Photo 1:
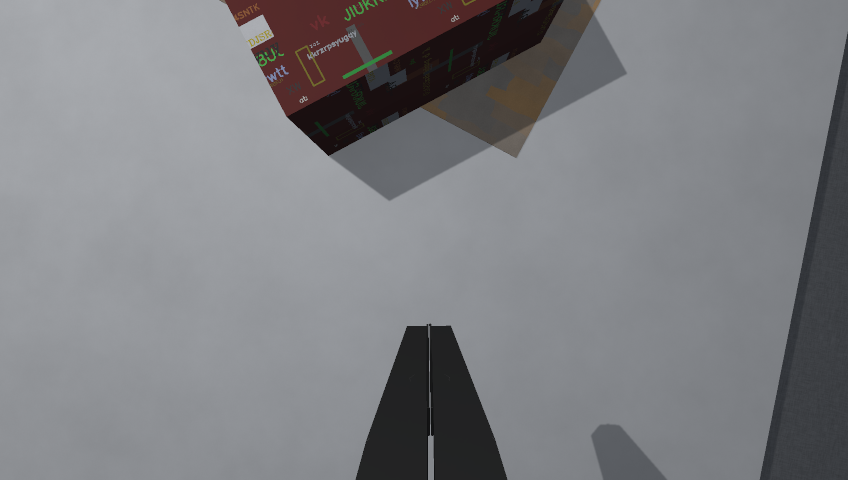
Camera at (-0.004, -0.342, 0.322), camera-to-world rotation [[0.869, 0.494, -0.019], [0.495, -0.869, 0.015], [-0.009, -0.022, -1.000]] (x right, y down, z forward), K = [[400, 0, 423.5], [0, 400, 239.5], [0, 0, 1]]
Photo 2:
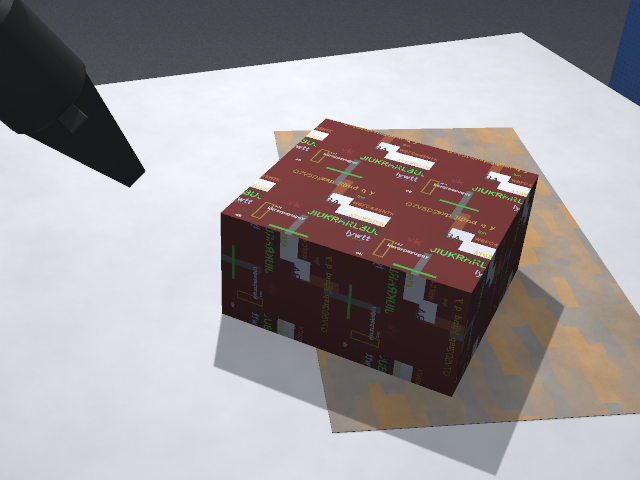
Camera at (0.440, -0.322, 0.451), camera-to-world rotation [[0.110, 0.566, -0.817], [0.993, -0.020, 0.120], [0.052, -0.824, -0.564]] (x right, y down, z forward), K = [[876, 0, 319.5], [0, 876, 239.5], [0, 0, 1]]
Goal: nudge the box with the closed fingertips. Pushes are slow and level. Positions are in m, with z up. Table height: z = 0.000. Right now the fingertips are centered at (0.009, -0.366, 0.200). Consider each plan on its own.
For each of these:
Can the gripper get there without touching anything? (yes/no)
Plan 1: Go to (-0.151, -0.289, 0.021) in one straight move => no
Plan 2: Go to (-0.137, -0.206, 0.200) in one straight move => yes
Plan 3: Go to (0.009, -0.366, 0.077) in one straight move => yes
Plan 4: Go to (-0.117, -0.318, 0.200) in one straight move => yes
